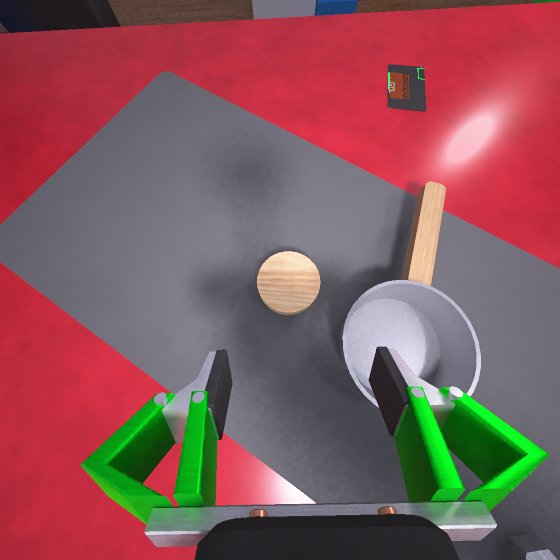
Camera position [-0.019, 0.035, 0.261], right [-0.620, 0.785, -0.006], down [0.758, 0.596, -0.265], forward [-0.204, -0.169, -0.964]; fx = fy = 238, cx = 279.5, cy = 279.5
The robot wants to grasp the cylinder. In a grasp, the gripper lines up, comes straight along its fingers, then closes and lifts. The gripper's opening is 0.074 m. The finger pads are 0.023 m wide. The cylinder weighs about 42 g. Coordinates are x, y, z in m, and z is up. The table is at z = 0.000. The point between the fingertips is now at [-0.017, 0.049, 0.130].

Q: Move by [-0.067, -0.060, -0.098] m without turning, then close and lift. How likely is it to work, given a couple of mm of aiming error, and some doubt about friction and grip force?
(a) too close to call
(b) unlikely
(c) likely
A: b

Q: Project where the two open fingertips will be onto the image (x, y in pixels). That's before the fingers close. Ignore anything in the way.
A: [249, 264] and [322, 263]

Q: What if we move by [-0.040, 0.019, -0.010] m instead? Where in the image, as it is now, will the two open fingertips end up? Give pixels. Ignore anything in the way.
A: [304, 329] and [431, 326]

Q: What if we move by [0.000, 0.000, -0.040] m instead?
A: [242, 361] and [350, 359]

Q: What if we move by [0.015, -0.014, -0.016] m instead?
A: [200, 369] and [327, 367]

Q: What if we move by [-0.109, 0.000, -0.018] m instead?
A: [340, 232] and [448, 229]
